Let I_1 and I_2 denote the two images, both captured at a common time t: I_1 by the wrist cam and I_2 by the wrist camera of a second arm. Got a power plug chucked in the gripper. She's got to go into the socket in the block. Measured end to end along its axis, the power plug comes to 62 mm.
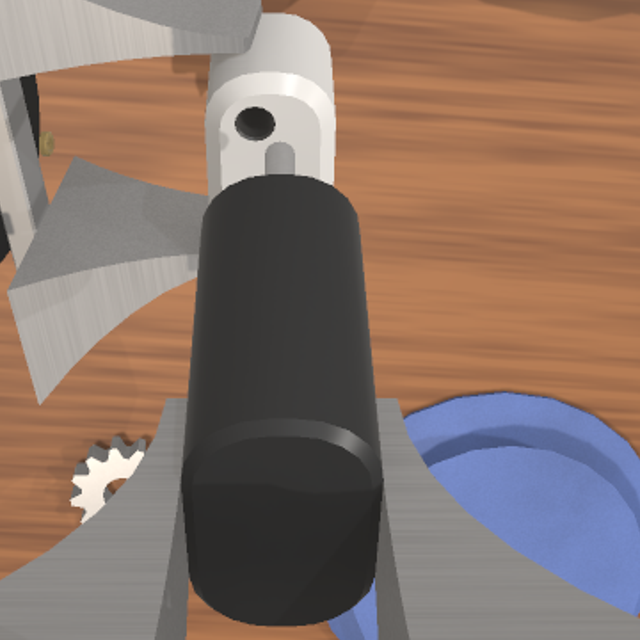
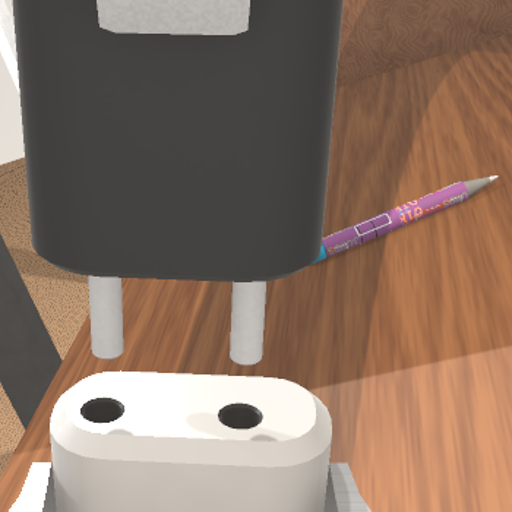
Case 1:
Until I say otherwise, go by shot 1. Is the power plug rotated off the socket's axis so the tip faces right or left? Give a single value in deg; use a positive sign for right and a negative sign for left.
0

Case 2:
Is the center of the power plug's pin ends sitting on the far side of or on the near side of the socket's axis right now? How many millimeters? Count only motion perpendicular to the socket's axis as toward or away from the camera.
far side, 0.4 mm

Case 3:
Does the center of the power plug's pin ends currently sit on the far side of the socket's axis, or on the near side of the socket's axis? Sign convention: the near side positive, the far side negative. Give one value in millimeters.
-0.4

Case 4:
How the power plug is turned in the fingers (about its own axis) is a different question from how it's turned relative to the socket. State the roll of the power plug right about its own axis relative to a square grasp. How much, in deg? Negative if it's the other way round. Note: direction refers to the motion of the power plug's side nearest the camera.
0
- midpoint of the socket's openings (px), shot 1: x=256, y=175
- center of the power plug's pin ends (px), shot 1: x=280, y=203
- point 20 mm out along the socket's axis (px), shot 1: x=253, y=256
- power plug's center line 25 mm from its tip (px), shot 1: x=280, y=314
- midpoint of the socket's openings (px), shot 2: x=171, y=413
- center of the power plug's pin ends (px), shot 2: x=176, y=356
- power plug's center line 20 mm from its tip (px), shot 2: x=177, y=221
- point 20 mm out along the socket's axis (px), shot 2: x=170, y=283
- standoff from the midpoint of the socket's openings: 6.9 mm
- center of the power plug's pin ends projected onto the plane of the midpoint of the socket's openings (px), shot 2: x=176, y=397
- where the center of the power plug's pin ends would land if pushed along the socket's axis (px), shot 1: x=280, y=177

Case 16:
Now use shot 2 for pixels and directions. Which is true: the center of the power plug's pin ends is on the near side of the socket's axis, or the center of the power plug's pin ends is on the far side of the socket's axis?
far side

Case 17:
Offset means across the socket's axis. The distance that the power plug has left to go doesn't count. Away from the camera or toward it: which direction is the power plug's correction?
Toward the camera.
